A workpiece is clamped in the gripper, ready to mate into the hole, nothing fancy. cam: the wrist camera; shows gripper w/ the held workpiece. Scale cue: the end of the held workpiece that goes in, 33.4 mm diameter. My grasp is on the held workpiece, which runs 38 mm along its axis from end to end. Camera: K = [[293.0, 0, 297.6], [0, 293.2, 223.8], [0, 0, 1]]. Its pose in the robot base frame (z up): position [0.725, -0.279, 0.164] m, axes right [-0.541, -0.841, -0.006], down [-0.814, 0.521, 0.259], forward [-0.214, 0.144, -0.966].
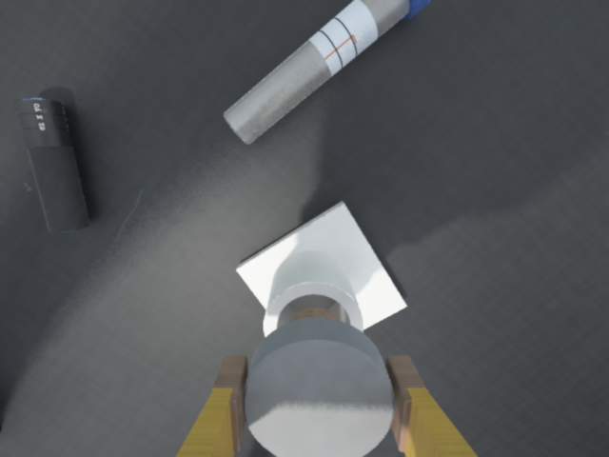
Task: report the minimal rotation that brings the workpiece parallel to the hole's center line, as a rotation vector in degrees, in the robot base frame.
[0, -2, 0]

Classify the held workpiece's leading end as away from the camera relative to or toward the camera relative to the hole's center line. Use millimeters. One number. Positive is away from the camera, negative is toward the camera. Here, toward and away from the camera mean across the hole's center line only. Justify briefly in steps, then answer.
Leading end at (315, 334), hole at (313, 327)
Gap along the axis ≈ 7.5 mm
Pushed straight in, it lands at (314, 324)
Its miss has a component of 3.4 px toward the camera
Scale that way ≈ 1.93 px/mm
Offset = 3.4 / 1.93 = 1.8 mm
Answer: -1.8

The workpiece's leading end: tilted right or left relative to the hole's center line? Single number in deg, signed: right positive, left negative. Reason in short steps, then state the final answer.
Leading end at (315, 334)
30 mm back along its center line: (317, 388)
If it were straight, that would be at (319, 391)
The difference has a component of 2.3 px left
At about 3.03 px/mm, that's 2.3 / 3.03 = 0.8 mm
Its back end leans asin(0.8 / 30) = 2° that way, so its leading end points right
Answer: 2

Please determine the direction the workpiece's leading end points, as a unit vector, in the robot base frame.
[-0.04, -0.01, -1.00]

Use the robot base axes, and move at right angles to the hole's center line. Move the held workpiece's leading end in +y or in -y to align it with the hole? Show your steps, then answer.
Move right ≈ -0.5 mm, along [-0.47, -0.88, 0.00]
Move away from the camera ≈ 1.8 mm, along [-0.88, 0.47, 0.00]
y: -0.5 × -0.88 + 1.8 × 0.47 = 1.3 mm
Answer: +y

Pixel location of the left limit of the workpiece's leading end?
(285, 336)

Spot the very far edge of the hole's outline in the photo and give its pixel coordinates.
(316, 359)

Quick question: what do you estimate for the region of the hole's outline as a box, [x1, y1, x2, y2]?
[276, 294, 350, 359]

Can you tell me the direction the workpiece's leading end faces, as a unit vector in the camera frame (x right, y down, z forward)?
[0.03, -0.23, 0.97]

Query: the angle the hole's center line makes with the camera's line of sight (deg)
35 deg
